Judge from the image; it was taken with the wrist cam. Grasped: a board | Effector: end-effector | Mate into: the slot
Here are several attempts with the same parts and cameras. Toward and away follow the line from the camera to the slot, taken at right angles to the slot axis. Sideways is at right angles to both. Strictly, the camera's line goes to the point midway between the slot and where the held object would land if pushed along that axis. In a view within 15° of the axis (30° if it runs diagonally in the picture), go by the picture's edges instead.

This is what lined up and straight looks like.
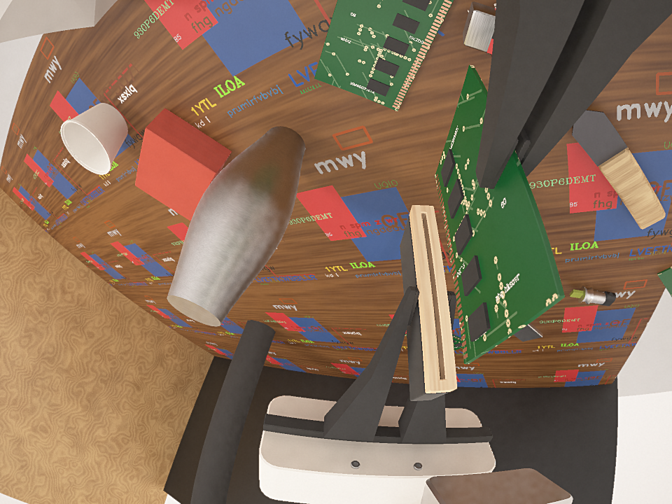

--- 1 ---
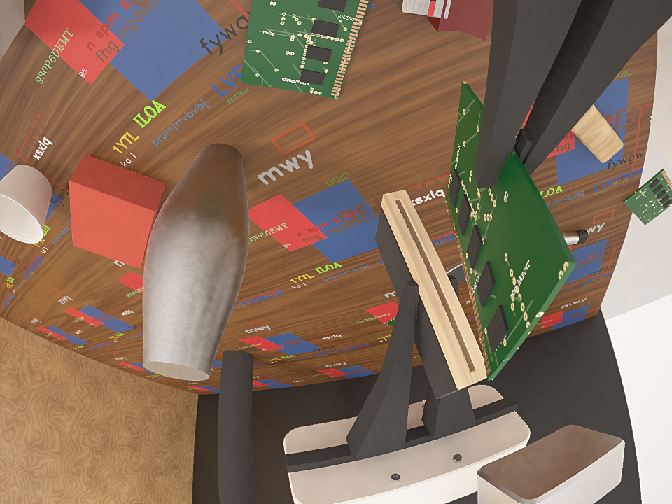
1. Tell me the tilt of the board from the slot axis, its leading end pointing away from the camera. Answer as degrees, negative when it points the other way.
-6
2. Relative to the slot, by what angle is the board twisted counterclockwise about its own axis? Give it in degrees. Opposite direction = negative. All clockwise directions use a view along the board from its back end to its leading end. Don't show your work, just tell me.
-17
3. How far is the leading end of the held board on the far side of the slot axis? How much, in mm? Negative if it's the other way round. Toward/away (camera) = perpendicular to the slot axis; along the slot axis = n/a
-0.2
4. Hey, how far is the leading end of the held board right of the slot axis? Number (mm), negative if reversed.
10.0
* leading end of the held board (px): (467, 276)
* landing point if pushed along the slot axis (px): (455, 291)

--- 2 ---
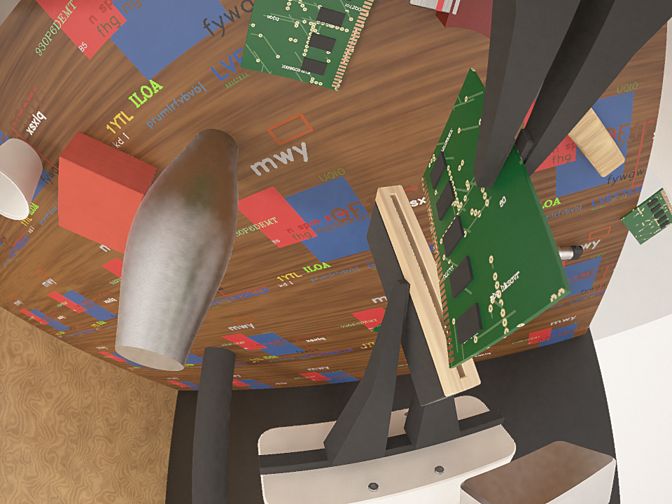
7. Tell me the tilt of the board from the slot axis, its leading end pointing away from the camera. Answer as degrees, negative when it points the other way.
-3
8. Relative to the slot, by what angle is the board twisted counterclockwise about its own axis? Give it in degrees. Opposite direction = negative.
-14
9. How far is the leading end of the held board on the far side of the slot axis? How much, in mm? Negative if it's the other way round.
3.1
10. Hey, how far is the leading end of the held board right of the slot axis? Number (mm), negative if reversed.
0.5
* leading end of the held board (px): (437, 260)
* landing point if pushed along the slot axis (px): (431, 270)

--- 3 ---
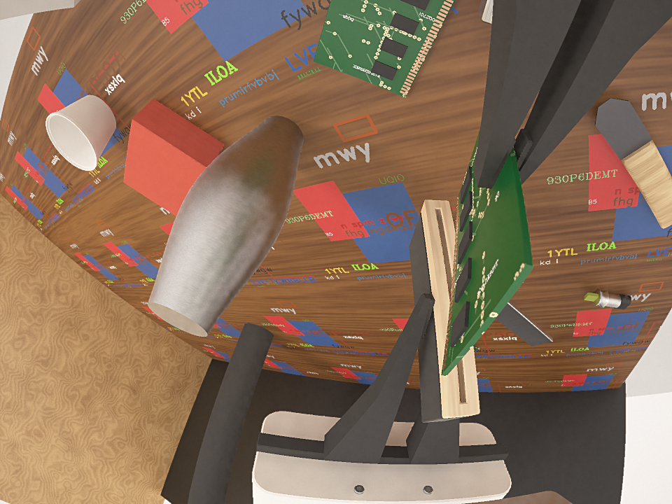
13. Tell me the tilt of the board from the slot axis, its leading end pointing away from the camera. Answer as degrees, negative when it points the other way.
-7
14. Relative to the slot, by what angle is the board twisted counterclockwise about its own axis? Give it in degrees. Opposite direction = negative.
-15
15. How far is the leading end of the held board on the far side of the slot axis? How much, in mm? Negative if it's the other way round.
3.7
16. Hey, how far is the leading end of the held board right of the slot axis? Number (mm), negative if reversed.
-3.8
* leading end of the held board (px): (454, 271)
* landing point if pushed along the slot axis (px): (448, 281)

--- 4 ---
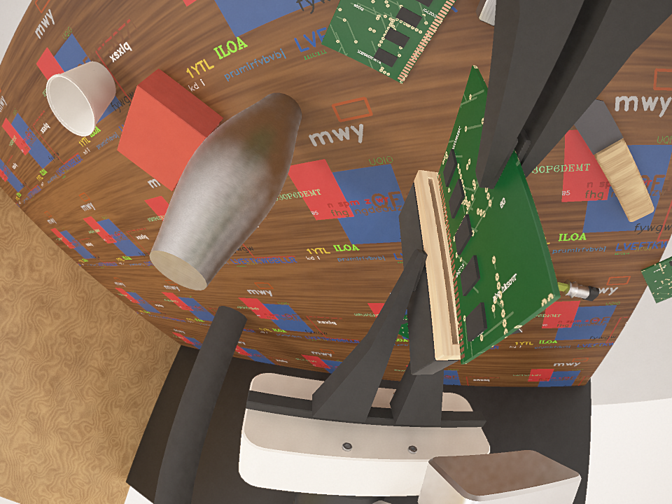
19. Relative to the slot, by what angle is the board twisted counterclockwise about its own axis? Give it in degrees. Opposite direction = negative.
-2
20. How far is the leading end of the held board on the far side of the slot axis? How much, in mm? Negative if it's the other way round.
-9.9
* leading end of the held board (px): (451, 257)
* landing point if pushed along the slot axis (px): (439, 273)

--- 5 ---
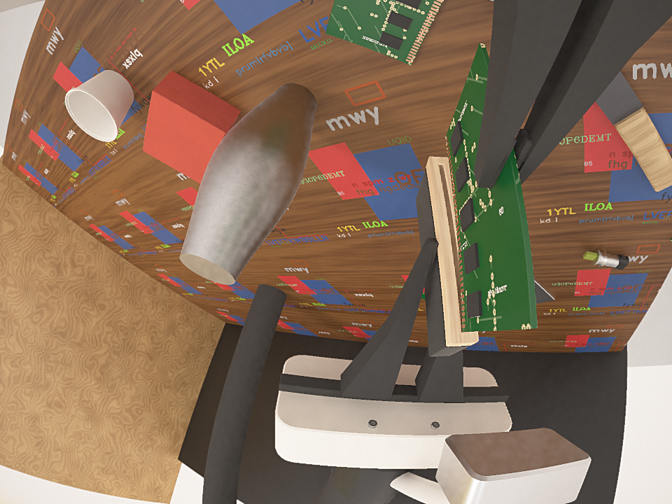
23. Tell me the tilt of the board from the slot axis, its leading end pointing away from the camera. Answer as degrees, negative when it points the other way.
11
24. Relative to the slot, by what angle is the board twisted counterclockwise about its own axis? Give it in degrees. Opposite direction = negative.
0
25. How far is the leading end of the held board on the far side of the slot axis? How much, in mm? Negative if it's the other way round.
-3.5
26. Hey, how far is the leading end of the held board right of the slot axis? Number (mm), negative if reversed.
-0.7
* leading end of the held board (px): (458, 226)
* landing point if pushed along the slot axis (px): (448, 243)

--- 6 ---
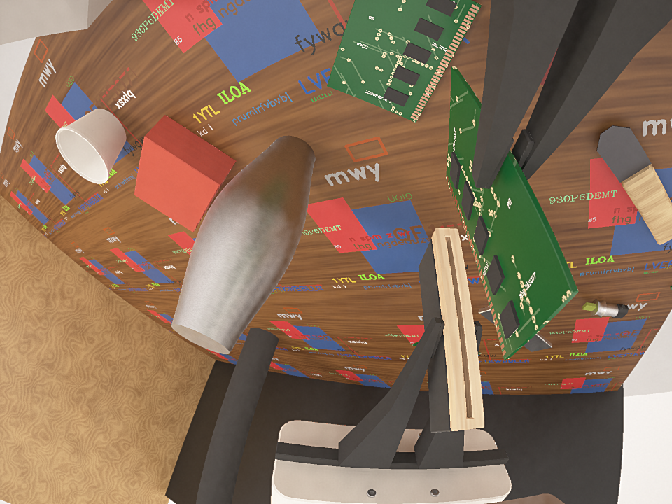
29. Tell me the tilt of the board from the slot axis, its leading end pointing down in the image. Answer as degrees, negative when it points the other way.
1
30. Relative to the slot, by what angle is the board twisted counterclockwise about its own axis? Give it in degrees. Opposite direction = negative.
7
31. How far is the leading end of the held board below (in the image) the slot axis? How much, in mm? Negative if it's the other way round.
-15.4
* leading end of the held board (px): (476, 257)
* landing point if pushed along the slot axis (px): (457, 283)

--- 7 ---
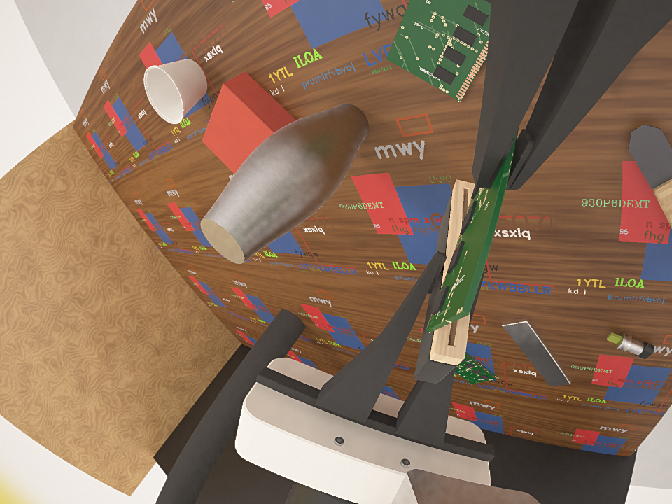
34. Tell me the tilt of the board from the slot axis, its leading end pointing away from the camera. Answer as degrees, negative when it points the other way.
18
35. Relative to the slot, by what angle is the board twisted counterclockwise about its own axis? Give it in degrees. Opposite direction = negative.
-9
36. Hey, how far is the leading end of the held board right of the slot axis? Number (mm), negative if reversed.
-3.4
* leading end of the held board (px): (462, 233)
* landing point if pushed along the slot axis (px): (453, 252)
